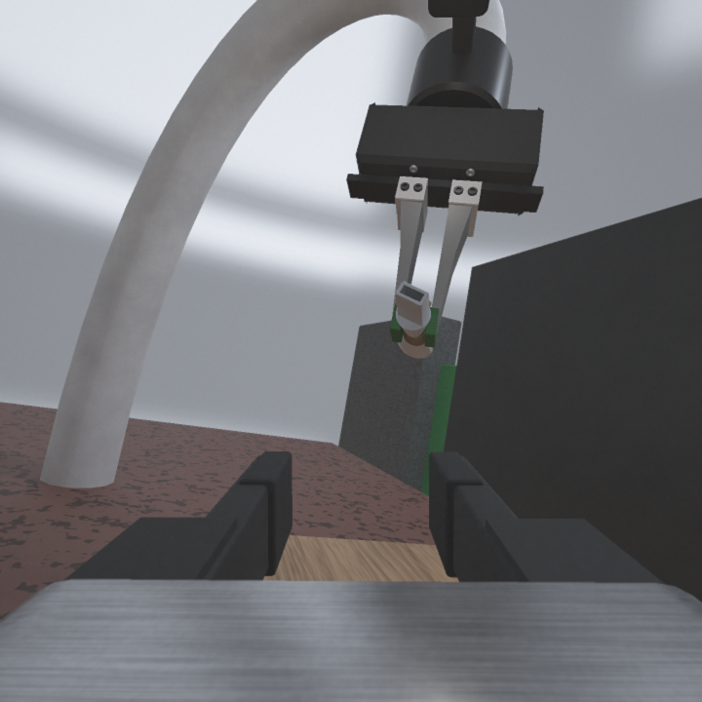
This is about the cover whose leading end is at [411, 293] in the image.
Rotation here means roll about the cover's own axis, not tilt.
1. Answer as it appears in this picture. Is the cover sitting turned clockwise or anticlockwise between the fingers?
Clockwise
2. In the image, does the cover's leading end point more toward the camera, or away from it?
Toward
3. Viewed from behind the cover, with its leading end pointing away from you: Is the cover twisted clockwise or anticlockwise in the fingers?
Anticlockwise
